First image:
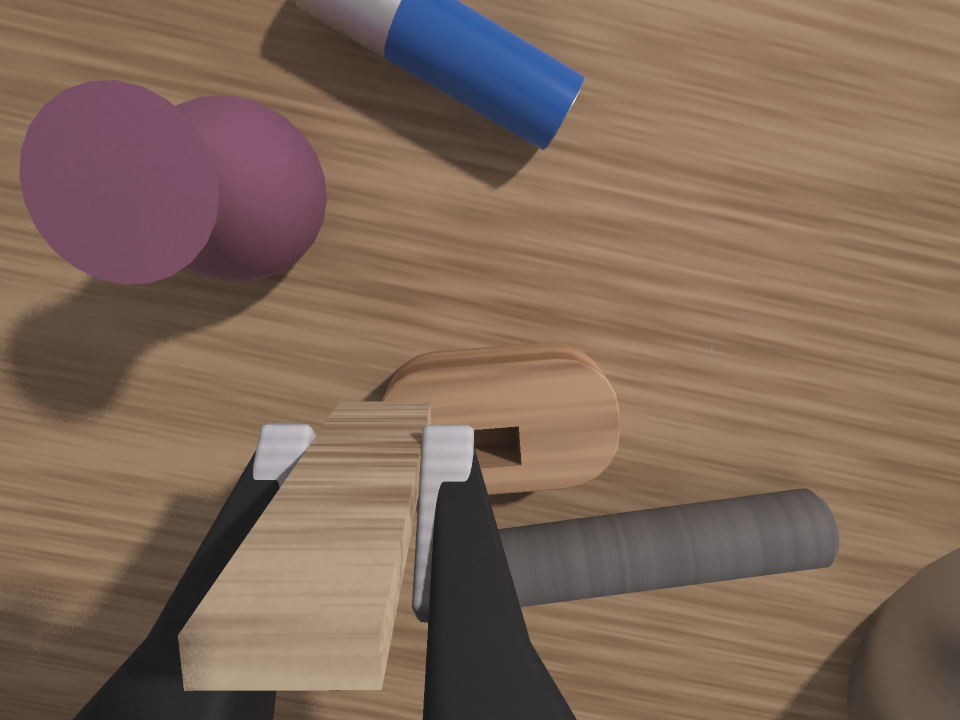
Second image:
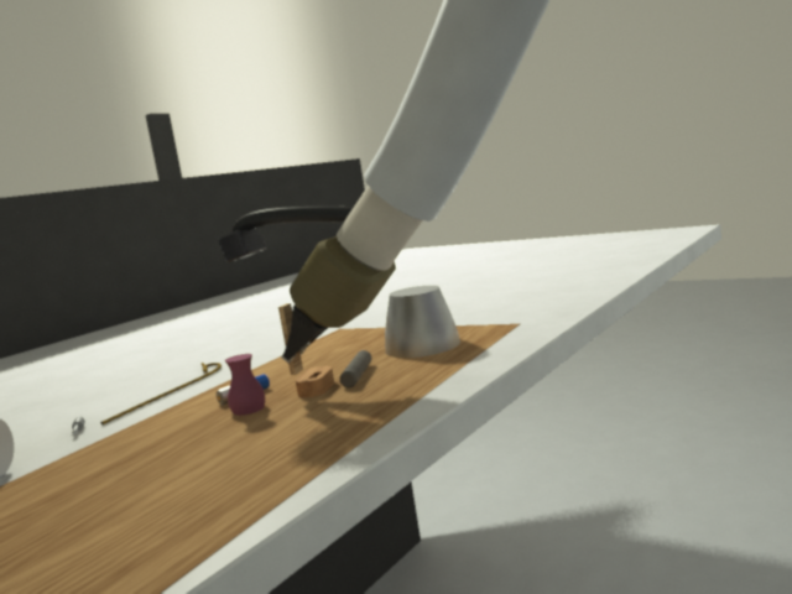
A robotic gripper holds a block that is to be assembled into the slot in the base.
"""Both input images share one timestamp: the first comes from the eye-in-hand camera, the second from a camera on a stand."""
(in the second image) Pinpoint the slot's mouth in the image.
(315,375)
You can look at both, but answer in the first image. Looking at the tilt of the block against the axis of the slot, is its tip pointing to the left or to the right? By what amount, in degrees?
0°
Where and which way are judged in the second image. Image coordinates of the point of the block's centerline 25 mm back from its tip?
(292,345)
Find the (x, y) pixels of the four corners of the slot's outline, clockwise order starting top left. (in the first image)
(420,434), (518,426), (521,465), (424,472)
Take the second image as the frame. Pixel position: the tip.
(297,372)
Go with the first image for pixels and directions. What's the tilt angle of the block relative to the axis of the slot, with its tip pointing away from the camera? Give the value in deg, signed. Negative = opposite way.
+1
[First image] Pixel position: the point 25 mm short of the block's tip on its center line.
(361,473)
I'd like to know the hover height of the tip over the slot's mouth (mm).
8.0
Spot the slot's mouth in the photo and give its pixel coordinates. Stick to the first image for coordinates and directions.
(471,449)
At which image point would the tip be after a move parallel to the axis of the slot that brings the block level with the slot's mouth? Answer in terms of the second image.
(298,380)
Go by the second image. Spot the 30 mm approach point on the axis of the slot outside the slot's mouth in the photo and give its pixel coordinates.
(309,343)
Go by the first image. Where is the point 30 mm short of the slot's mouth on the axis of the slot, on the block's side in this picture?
(469,528)
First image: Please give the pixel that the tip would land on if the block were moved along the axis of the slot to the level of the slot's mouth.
(391,401)
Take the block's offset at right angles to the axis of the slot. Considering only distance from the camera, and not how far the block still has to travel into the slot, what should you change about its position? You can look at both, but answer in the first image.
Move it farther from the camera
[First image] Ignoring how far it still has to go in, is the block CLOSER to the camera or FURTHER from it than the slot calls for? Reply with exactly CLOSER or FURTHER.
CLOSER
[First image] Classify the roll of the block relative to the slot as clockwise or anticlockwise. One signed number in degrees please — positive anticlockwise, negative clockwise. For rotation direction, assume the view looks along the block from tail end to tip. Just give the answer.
-5
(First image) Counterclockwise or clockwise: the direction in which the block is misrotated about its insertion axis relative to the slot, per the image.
clockwise
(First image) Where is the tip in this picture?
(385,415)
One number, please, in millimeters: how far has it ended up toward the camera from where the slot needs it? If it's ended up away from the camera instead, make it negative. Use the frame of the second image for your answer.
+8.8 mm
